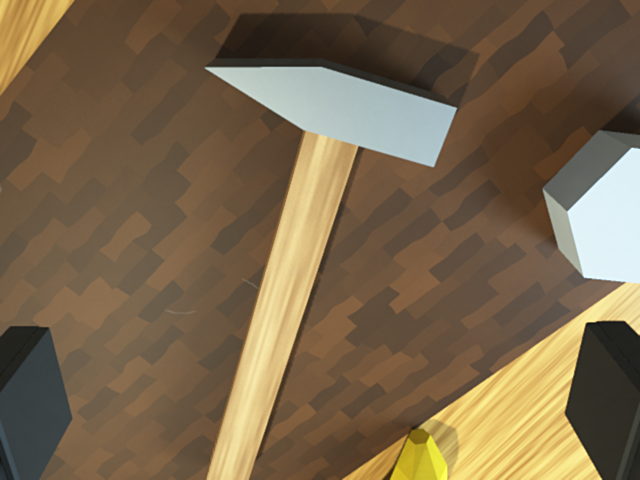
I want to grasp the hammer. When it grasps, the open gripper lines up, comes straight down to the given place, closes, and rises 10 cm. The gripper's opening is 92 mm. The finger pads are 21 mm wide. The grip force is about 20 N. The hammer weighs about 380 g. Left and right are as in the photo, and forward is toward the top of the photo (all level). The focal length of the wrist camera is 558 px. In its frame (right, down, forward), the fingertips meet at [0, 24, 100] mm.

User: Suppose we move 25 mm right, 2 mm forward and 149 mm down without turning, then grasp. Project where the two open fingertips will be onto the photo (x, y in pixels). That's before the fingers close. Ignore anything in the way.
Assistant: [265, 140] and [484, 138]

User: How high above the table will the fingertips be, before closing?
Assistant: 4 mm

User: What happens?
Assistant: It's held firmly, and lifts cleanly.

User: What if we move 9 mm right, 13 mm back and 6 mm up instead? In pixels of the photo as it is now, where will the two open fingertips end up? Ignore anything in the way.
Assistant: [111, 454] and [622, 449]

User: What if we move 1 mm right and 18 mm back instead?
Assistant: [83, 449] and [557, 444]

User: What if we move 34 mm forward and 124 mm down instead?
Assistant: [186, 71] and [446, 69]

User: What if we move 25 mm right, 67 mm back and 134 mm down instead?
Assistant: [270, 300] and [474, 298]

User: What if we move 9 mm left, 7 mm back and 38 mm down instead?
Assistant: [94, 296] and [466, 293]
